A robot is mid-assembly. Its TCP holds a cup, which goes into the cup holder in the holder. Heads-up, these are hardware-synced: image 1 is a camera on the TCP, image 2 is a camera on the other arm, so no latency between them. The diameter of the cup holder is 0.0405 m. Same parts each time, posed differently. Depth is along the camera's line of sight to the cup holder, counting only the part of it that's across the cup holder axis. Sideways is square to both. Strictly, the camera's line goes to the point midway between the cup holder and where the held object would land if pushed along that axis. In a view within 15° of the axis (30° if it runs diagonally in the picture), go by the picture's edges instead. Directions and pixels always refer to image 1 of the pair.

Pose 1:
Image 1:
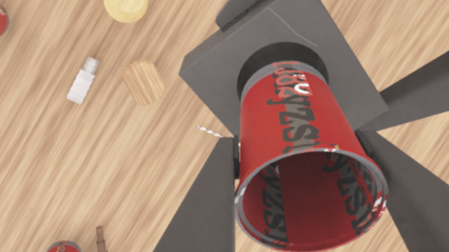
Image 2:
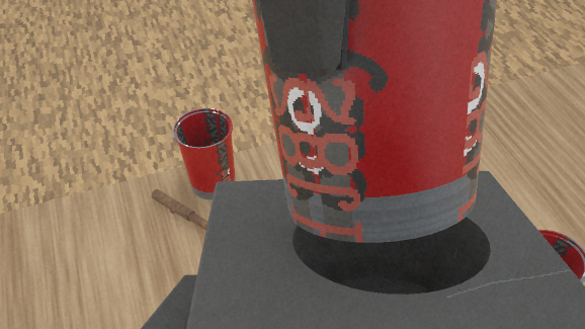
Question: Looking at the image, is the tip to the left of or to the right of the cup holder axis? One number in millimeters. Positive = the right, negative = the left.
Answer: -0.8

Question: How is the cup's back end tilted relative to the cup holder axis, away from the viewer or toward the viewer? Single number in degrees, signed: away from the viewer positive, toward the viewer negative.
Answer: 6

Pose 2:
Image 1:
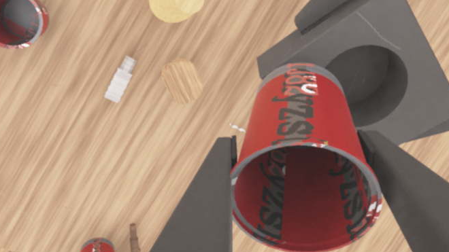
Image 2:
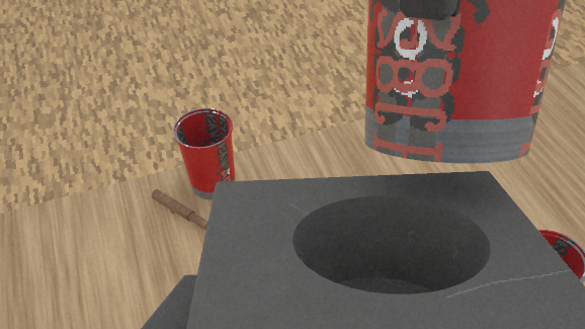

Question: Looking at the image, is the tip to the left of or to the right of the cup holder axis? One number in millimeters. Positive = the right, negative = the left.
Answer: -26.0

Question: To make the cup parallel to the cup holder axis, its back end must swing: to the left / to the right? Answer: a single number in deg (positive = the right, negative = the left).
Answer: 9

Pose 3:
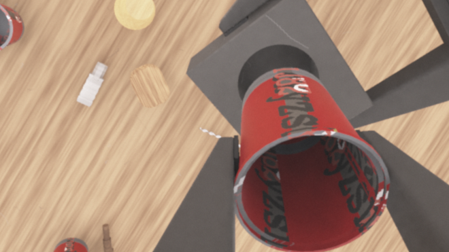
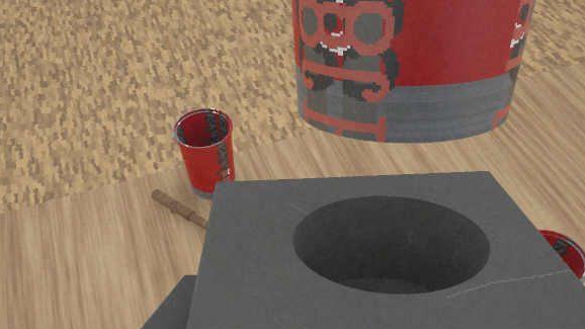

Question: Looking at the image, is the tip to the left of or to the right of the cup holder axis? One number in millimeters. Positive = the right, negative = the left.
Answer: 0.0

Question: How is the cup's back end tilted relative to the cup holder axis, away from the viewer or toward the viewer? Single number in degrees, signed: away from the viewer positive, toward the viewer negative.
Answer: 0

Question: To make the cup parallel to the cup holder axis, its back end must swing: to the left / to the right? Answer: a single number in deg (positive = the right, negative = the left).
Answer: 0

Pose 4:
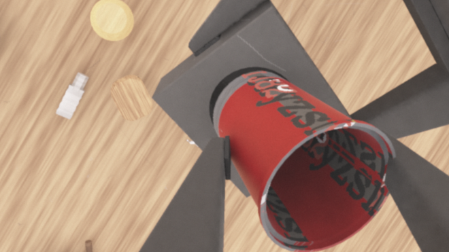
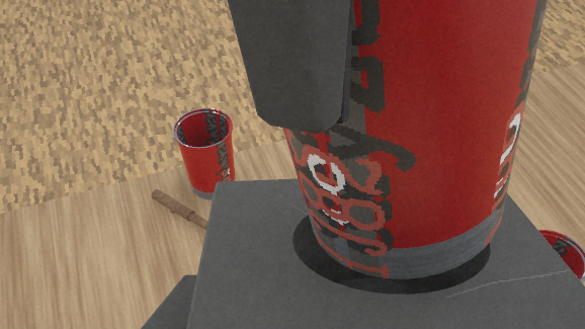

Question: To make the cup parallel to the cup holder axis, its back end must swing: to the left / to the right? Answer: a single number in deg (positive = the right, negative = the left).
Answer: -19
